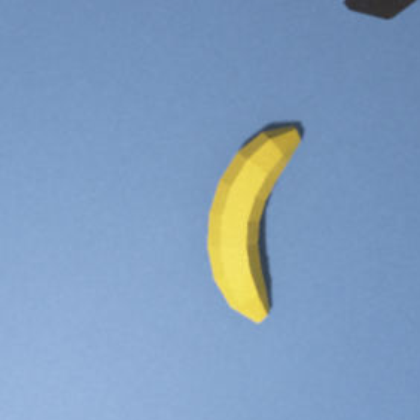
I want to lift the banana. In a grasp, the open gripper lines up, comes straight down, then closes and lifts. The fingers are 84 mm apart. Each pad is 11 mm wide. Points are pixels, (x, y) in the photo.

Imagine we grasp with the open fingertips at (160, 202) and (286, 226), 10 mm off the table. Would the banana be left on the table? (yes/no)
no
